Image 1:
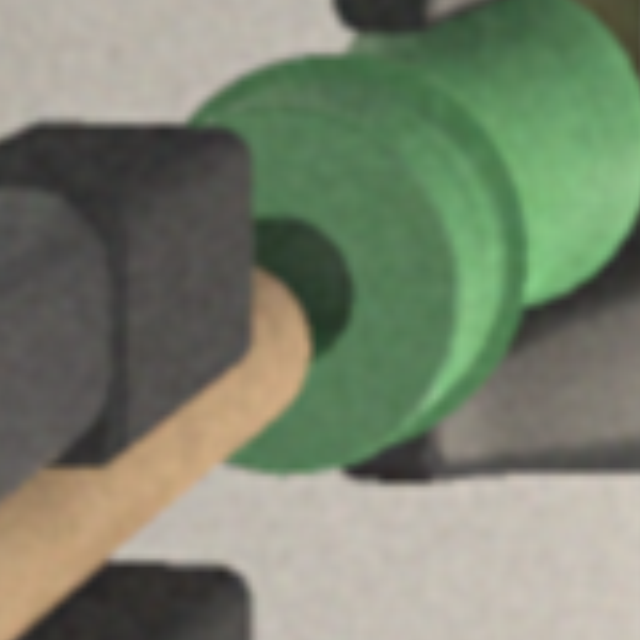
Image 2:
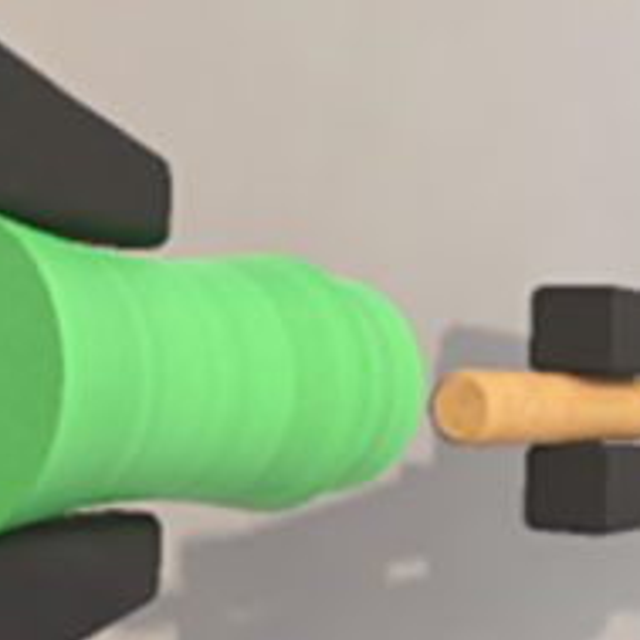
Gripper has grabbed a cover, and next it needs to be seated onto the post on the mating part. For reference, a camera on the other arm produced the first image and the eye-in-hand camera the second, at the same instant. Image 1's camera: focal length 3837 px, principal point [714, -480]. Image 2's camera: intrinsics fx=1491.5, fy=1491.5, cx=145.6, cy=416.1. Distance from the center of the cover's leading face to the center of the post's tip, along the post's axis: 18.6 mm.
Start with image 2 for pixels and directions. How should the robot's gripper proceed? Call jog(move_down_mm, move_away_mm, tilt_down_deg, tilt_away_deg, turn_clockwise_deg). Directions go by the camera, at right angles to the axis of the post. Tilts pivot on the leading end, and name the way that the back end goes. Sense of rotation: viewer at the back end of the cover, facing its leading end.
jog(1.7, -3.1, 0, 0, 0)
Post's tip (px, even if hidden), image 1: [232, 341]
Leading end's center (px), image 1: [279, 291]
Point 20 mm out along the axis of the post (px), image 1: [352, 251]
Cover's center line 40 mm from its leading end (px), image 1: [468, 152]
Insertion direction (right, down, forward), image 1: [-0.16, 0.00, -0.99]
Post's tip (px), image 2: [460, 408]
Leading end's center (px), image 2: [325, 385]
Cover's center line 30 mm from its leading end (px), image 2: [90, 378]
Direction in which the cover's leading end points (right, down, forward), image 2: [0.60, 0.00, 0.80]
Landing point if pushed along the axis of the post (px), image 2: [428, 388]
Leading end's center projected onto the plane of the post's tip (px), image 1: [159, 379]

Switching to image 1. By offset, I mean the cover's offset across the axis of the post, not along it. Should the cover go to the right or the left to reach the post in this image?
The right

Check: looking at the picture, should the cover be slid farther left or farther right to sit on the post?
Farther right
